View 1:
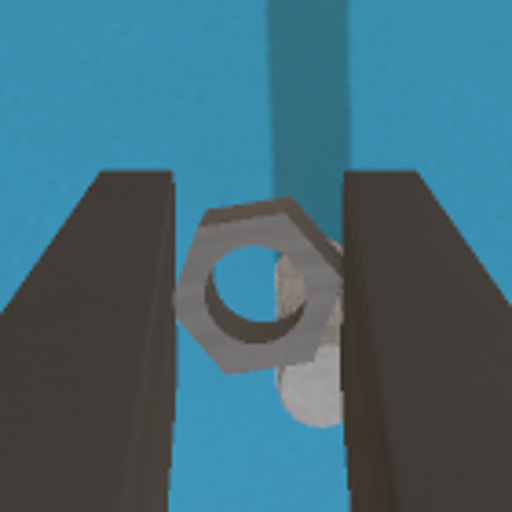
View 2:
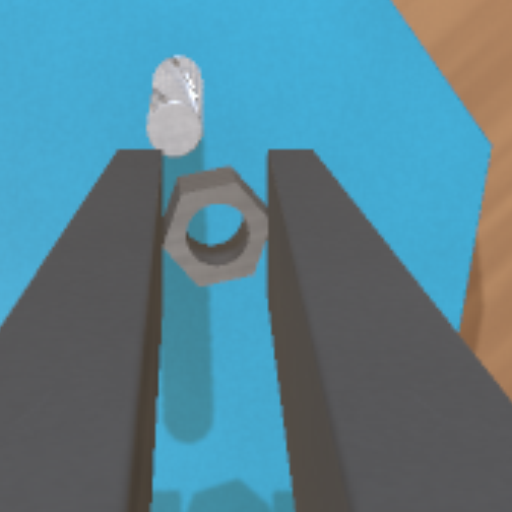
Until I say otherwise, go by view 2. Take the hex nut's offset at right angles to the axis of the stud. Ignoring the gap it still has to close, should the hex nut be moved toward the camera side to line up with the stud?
Yes
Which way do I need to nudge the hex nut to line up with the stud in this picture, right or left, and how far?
Left, 3.9 mm
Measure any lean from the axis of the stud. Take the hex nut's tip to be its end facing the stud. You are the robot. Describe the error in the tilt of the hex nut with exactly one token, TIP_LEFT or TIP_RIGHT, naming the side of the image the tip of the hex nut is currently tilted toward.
TIP_LEFT
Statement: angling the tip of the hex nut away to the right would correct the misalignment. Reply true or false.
true
